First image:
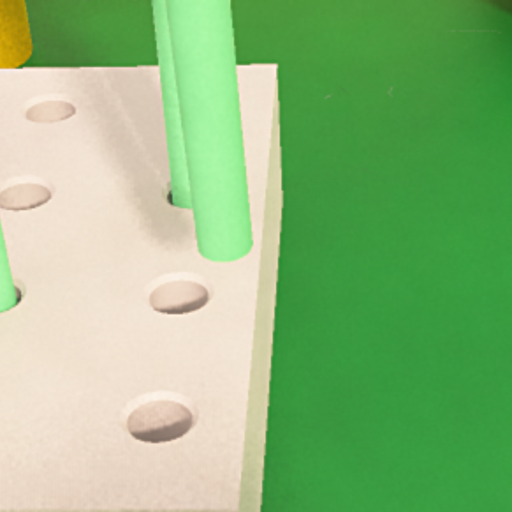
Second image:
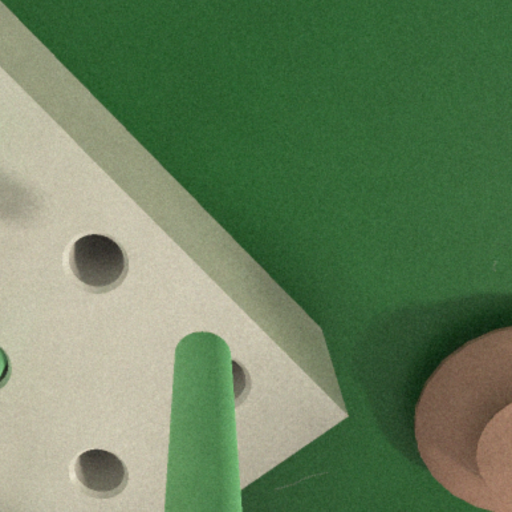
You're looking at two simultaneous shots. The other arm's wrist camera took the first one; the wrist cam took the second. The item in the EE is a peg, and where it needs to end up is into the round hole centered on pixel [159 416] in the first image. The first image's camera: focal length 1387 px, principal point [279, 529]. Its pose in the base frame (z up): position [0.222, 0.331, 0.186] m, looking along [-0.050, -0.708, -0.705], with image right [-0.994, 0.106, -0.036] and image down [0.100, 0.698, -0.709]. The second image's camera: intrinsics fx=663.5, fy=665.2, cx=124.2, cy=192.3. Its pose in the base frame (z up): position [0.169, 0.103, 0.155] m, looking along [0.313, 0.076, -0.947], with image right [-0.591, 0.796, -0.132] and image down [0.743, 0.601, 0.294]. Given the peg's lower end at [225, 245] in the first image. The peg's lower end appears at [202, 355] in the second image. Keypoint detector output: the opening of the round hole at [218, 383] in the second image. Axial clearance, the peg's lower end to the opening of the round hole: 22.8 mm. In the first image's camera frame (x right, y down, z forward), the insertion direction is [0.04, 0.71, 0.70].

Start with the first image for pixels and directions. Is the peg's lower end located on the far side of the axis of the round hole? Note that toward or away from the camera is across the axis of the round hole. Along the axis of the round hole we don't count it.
Yes
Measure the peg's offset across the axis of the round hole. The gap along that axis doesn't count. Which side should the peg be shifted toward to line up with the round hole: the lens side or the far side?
the lens side
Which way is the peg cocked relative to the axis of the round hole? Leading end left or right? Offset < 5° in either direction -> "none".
none
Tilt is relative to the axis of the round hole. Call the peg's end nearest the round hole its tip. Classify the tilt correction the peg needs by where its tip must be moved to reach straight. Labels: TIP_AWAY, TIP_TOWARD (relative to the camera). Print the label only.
TIP_TOWARD
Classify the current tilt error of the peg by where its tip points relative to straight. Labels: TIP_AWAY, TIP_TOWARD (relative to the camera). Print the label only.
TIP_AWAY
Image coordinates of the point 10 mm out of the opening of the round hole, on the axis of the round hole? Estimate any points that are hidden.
[153, 369]
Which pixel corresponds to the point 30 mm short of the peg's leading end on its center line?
[206, 78]
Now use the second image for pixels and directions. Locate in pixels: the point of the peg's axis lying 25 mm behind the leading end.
[202, 469]
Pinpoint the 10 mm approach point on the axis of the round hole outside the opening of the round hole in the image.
[218, 412]
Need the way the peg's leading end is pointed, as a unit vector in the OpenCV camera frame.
[0.11, -0.35, 0.93]
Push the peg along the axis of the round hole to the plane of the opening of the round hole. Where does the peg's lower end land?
[205, 294]
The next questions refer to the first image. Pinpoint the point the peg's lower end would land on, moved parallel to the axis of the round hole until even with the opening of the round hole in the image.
[233, 356]
